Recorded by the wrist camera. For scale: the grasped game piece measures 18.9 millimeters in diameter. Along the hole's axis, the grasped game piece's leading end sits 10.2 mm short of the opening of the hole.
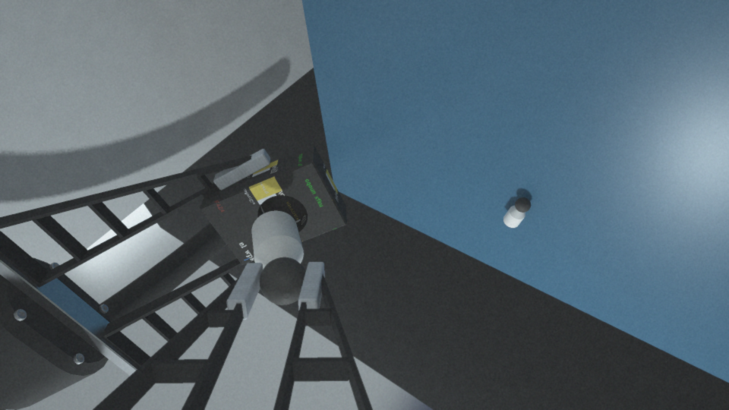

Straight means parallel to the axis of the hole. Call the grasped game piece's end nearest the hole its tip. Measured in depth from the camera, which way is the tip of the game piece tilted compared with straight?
Away from the camera
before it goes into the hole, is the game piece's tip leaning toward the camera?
no
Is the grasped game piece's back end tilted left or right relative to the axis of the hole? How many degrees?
10.7 degrees right
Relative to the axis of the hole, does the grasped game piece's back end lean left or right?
Right
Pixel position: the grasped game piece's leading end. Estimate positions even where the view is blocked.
(274,229)
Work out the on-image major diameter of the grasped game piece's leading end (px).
43
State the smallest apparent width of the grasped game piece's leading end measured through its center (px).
35
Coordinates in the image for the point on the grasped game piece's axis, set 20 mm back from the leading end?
(279,256)
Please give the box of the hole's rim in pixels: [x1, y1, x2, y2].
[257, 195, 307, 236]
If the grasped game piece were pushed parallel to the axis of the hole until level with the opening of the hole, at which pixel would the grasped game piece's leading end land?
(276,216)
